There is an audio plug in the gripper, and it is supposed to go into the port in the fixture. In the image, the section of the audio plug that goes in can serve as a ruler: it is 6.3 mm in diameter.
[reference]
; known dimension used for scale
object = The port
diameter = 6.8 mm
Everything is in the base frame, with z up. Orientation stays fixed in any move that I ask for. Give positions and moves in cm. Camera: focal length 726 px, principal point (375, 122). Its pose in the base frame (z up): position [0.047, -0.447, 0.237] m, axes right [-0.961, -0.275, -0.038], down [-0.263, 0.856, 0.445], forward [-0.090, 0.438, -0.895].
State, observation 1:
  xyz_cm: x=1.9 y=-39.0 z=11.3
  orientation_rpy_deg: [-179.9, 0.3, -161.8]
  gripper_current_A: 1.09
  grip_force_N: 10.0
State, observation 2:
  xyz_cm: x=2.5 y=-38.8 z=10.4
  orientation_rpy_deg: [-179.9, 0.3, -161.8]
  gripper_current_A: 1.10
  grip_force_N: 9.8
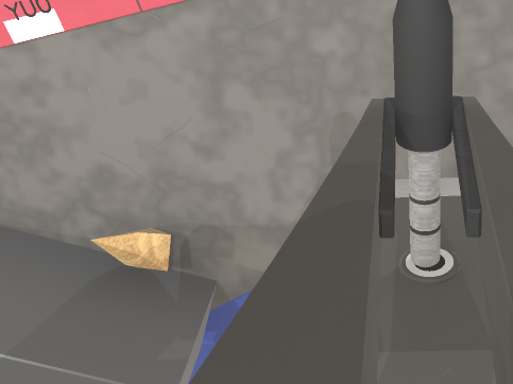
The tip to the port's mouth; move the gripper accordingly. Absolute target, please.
x=2.4 y=-38.8 z=10.4
